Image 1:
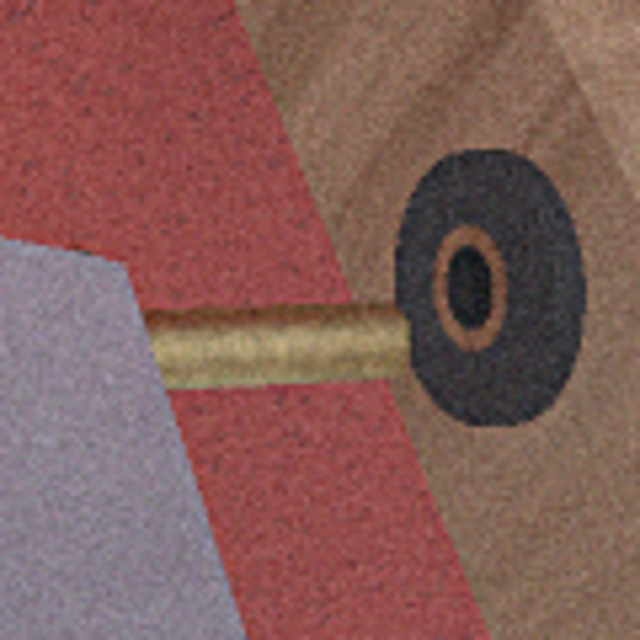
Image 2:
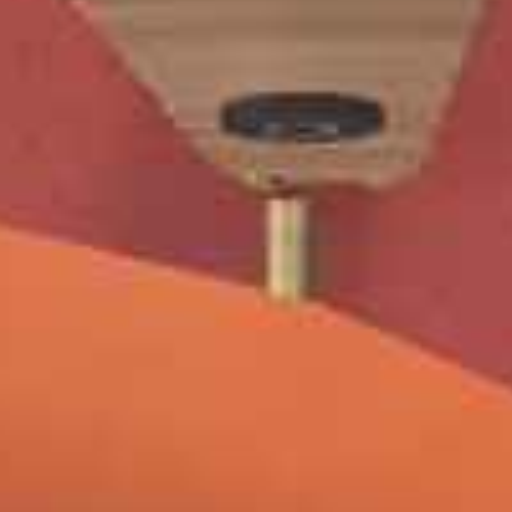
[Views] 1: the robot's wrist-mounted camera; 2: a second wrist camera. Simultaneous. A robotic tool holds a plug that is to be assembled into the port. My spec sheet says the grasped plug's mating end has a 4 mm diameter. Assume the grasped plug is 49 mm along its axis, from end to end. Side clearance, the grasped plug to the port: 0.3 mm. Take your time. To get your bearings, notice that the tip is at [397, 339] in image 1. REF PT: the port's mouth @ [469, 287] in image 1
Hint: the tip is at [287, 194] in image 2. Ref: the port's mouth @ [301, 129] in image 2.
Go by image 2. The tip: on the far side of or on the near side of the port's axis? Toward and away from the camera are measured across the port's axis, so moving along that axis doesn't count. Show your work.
Image 2: tip at [287, 194], port at [301, 129]
Image 1: tip at [397, 339], port at [469, 287]
Let g be the gap along the axis, d the offset away from image 2's camera, and s the offset to the right in image 2
s ≈ -1.2 mm
In image 2 it looks 5.8 mm out along the axis: 0.98 g + 0.18 d = 5.8
In image 1 it looks 2.6 mm across the axis (down is positive): -0.87 d + 0.5 s = 2.6
Solving: g = 6.6 mm, d = -3.7 mm
Answer: Near side
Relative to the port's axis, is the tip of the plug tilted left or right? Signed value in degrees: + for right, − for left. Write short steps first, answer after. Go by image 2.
Tip at [287, 194]
10 mm back along its center line: [287, 308]
If it were straight, that would be at [287, 308]
The difference has a component of 0.1 px right
At about 11.4 px/mm, that's 0.1 / 11.4 = 0.0 mm
Its tail end leans asin(0.0 / 10) = 0° that way
Answer: 0
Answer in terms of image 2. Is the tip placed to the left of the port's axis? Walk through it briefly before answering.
Tip at [287, 194], port at [301, 129]
Gap along the axis ≈ 6.5 mm
Pushed straight in, it lands at [288, 121]
Its miss has a component of 13.2 px left
Scale that way ≈ 11.11 px/mm
Offset = 13.2 / 11.11 = 1.2 mm
Answer: Yes
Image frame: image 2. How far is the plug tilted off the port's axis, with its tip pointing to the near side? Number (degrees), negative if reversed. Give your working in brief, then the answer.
If it were straight, the plug would be seen about 83° from end-on
It's seen about 83° from end-on
Its tail end leans 83 - 83 = 0°
Answer: 0
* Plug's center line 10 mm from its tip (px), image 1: [226, 346]
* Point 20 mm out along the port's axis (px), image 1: [137, 298]
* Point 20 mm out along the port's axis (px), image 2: [300, 347]
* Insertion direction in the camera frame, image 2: [0.00, -1.00, -0.06]
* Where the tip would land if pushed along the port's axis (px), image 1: [503, 335]
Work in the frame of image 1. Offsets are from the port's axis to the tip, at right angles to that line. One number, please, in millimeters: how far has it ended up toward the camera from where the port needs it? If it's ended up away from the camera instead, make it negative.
+2.8 mm
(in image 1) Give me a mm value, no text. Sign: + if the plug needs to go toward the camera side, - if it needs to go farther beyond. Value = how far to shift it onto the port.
-2.8
